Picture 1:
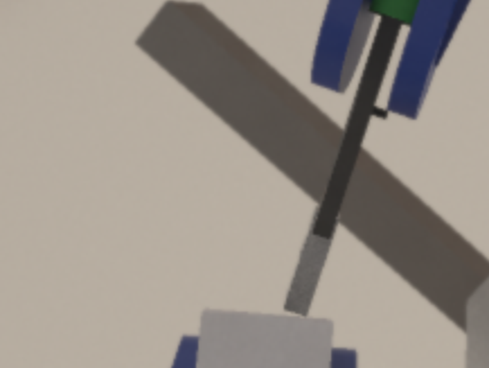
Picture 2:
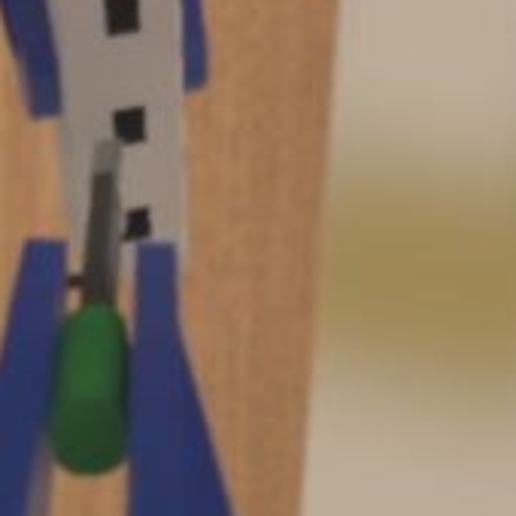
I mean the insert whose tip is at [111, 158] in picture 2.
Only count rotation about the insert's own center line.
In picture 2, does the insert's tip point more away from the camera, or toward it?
away
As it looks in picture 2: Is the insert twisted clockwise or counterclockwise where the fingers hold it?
counterclockwise
